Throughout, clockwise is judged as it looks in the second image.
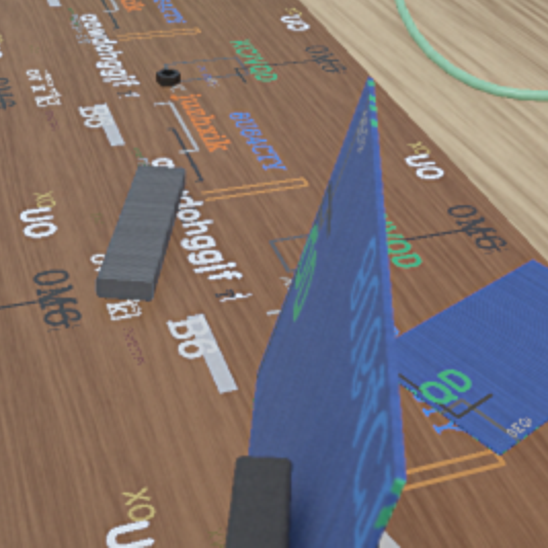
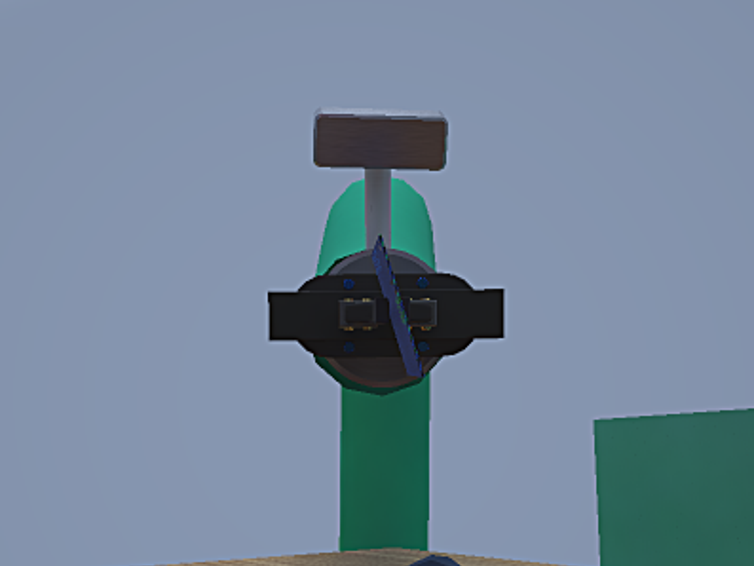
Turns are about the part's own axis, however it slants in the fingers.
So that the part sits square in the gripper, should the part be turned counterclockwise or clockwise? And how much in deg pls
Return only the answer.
16° clockwise
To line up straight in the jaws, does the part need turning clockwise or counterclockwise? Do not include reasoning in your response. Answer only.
Clockwise
